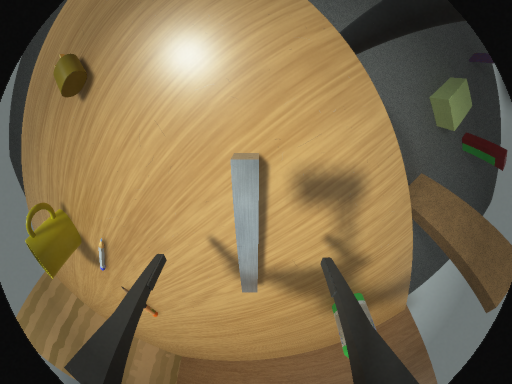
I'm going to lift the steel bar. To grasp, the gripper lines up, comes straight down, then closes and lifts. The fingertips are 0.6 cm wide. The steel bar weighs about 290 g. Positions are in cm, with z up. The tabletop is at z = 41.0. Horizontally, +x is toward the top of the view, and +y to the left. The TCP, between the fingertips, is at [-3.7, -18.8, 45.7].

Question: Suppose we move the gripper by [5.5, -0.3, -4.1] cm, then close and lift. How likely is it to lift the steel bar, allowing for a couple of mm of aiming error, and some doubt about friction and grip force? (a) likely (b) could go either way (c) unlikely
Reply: b

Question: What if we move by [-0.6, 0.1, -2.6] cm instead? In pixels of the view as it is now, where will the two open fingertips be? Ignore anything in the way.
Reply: [180, 237] and [308, 239]
